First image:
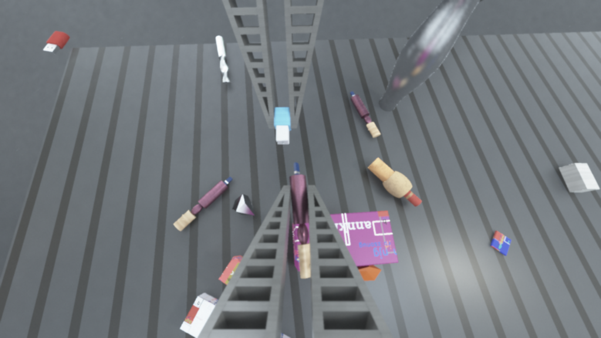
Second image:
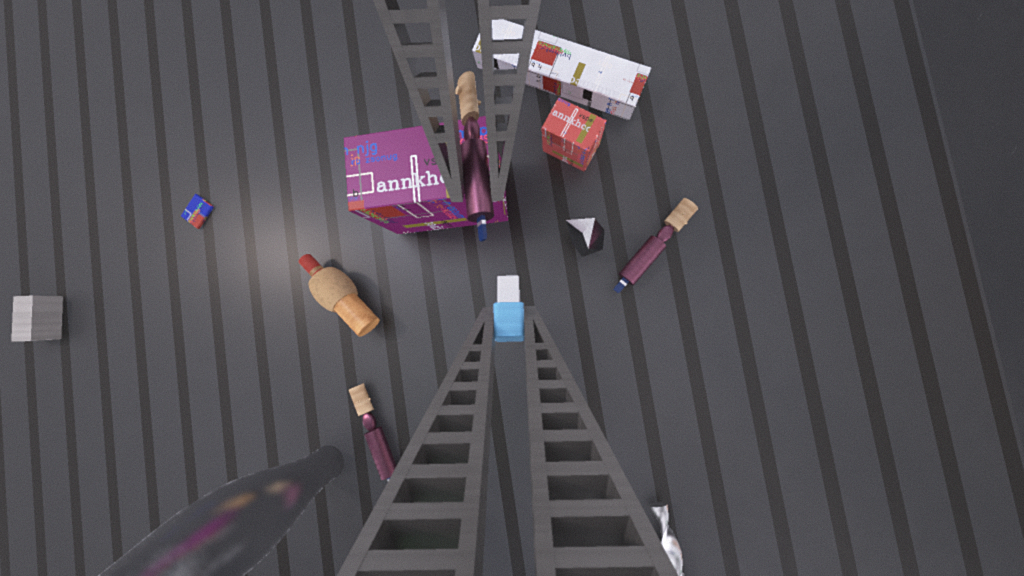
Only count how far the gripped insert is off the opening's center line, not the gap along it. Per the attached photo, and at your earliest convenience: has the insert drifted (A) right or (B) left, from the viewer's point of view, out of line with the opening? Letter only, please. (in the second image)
B
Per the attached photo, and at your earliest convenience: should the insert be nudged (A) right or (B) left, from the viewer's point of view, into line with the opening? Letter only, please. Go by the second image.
A
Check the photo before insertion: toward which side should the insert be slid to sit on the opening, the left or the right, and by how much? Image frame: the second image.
The right, 10.0 mm
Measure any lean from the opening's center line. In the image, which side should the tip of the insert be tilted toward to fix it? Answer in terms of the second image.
Left
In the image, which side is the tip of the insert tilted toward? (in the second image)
Right
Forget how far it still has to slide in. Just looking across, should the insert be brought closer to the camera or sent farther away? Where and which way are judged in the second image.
farther away
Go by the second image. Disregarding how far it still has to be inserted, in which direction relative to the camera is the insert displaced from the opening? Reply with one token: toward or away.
toward
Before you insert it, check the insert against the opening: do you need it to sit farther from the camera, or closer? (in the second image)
Farther
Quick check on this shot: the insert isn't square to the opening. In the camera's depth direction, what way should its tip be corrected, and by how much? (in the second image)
Toward the camera, 6°
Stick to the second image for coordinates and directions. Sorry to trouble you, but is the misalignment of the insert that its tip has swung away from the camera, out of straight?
Yes
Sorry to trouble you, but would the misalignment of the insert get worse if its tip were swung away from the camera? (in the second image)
Yes
